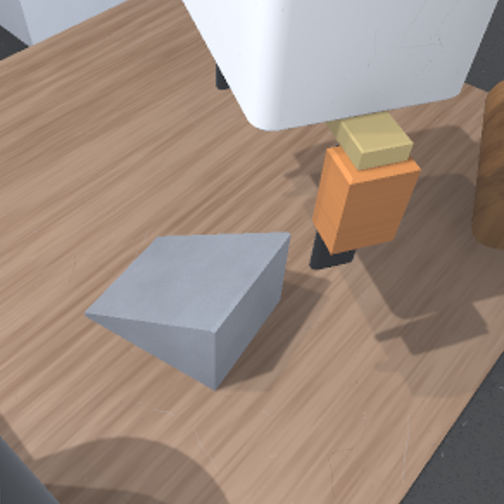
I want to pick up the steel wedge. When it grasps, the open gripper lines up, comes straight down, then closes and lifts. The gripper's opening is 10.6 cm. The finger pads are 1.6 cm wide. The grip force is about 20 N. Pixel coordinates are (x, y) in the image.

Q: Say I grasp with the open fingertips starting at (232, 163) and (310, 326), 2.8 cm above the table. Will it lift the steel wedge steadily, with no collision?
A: No
